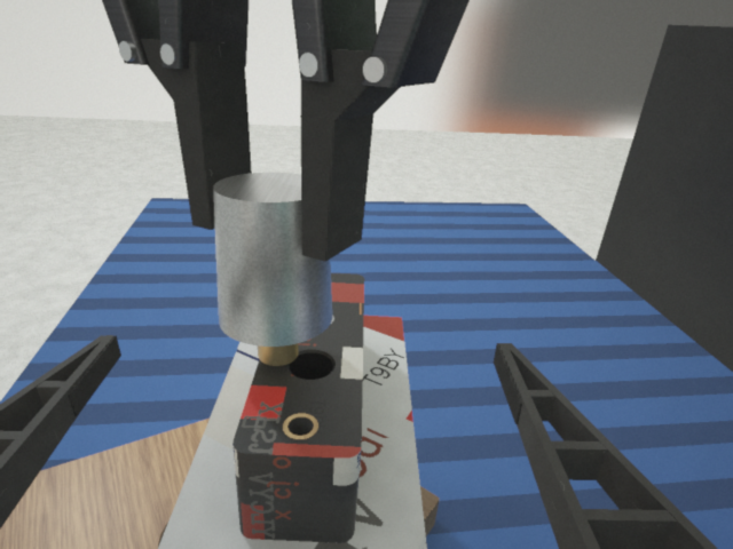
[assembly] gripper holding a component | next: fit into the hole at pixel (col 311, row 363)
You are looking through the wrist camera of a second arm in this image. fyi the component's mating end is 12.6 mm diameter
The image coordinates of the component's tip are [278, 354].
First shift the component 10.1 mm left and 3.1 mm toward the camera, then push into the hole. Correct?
Not yet. That move goes the wrong way. Tilt the component's top 2.4° toward the camera, pivoting on its lower end. Move the component 10.1 mm right and 3.1 mm toward the camera. Then guide it straight in.
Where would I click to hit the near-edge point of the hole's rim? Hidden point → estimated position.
[311, 378]
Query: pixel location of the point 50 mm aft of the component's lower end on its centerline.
[272, 200]
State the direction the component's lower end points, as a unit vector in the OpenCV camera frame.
[-0.04, 0.90, 0.43]
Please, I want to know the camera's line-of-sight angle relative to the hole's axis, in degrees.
52.0°
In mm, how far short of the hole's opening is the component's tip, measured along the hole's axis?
1.6 mm
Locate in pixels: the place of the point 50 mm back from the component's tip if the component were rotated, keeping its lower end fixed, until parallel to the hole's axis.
[274, 202]
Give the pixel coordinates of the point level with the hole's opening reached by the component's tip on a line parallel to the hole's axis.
[278, 358]
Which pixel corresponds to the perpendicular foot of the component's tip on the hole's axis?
[311, 359]
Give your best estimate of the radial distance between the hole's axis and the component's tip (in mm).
10.6 mm
